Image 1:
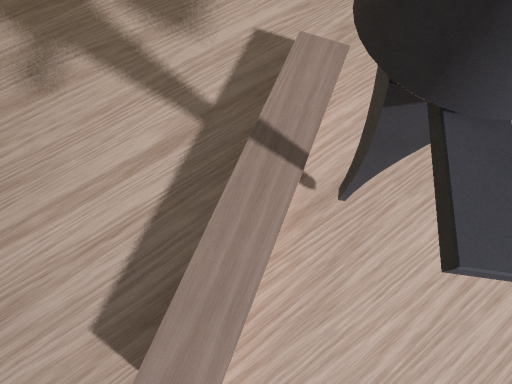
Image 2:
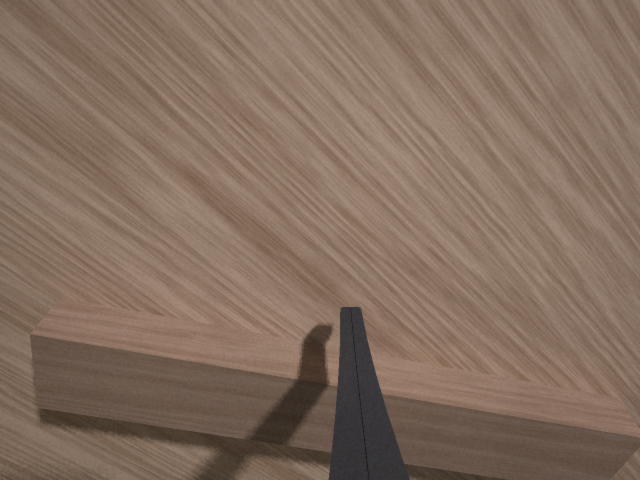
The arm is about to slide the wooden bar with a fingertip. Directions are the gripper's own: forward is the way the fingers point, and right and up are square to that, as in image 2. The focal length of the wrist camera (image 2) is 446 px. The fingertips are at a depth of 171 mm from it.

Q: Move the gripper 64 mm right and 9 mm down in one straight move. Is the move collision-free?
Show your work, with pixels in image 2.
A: Path of the gripper's tip: (350, 310) to (512, 326)
Height above the table: 10 mm to 10 mm
Nothing is in the way.
Answer: Yes.
